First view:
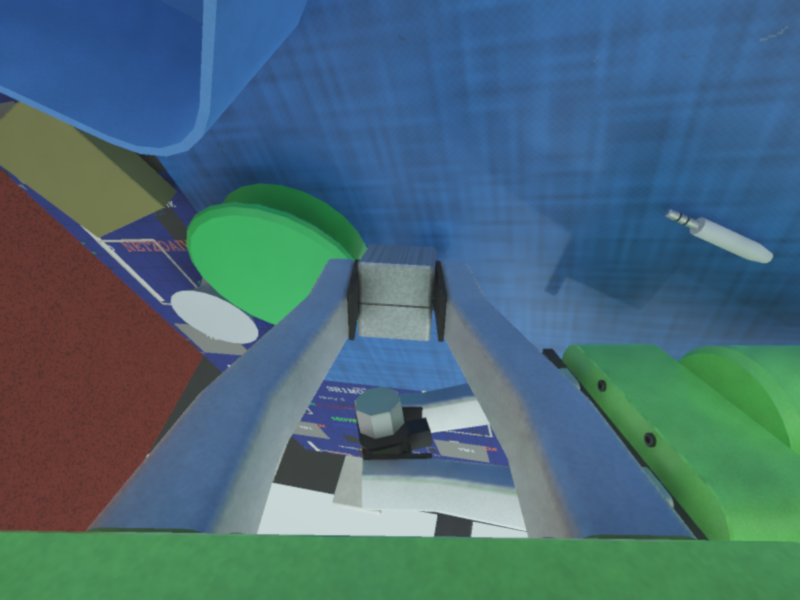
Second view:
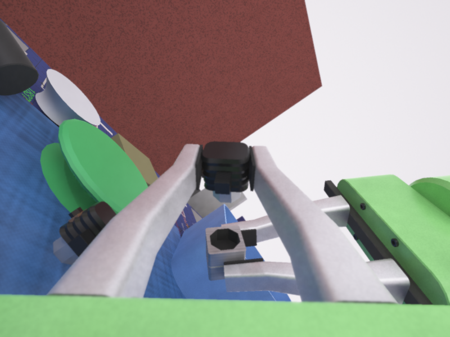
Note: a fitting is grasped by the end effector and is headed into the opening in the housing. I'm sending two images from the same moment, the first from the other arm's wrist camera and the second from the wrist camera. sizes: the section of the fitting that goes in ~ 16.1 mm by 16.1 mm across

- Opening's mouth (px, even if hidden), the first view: [397, 323]
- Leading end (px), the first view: [377, 400]
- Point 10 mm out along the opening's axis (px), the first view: [396, 349]
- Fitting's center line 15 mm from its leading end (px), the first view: [383, 432]
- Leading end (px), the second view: [227, 193]
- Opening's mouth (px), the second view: [224, 238]
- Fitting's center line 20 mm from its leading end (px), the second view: [226, 166]
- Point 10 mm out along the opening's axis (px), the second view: [225, 226]
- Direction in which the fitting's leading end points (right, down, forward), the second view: [0.04, 0.79, 0.61]
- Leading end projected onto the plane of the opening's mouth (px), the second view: [226, 231]
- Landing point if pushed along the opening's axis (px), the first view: [378, 324]
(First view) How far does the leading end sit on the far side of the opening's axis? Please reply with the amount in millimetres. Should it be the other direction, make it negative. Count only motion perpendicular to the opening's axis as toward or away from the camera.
-1.1
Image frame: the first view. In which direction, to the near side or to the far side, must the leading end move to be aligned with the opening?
Far side
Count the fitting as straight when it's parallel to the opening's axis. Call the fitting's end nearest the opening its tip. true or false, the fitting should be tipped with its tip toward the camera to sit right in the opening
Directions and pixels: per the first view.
false
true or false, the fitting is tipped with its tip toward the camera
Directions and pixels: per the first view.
true
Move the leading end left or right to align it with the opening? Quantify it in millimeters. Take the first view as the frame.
6.4 mm right
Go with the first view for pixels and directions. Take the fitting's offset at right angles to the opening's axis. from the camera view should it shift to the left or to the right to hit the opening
to the right
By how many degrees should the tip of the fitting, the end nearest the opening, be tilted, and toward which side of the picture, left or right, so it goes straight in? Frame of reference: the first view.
9° to the right
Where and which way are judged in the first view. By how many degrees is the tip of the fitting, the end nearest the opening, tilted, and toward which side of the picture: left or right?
9° to the left
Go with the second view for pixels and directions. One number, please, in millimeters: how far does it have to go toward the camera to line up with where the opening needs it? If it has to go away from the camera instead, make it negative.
+6.4 mm
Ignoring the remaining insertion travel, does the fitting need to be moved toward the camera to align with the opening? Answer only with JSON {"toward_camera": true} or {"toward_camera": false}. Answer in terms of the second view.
{"toward_camera": true}
